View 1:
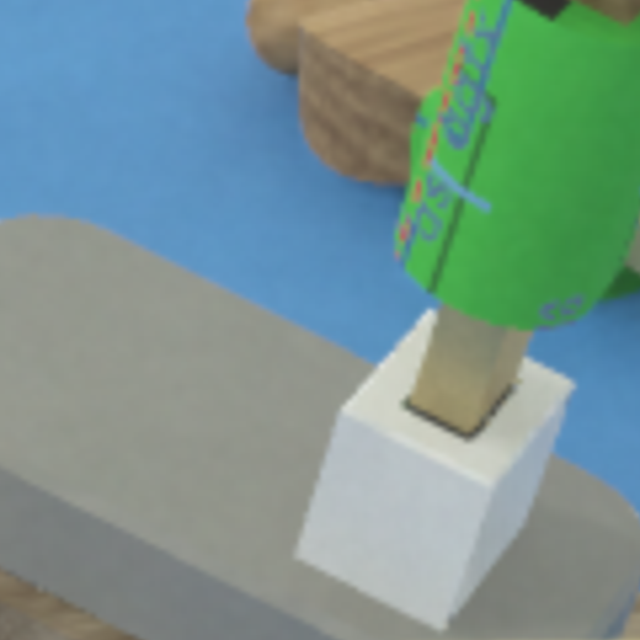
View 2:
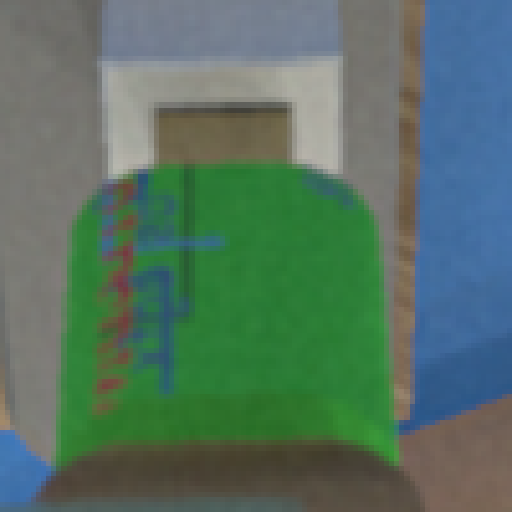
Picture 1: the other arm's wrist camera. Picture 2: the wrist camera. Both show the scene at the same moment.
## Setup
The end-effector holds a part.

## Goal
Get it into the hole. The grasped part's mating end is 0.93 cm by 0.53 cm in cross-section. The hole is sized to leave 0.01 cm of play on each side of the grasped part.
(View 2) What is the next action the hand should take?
It's lined up and straight, so push it straight in.

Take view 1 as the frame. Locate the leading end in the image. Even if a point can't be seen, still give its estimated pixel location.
(462, 392)

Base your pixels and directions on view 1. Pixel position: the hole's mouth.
(462, 393)

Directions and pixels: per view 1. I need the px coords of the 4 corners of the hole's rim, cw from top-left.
(454, 349), (517, 380), (470, 439), (405, 406)

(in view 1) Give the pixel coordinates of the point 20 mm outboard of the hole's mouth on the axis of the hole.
(535, 178)

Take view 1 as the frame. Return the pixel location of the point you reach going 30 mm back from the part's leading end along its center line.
(576, 59)

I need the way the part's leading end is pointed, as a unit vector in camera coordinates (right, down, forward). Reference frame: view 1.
[-0.32, 0.69, 0.65]

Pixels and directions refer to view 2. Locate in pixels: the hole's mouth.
(223, 141)

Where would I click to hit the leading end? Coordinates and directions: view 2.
(223, 142)

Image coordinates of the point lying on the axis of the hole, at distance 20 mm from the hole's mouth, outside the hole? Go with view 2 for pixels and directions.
(225, 310)

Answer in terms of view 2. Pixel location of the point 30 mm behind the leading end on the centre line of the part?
(225, 408)

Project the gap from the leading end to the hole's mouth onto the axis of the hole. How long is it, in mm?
0 mm

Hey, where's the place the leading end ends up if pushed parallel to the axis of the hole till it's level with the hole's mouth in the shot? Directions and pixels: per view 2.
(223, 141)

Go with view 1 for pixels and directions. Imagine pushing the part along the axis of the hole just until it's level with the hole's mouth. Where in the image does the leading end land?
(462, 393)
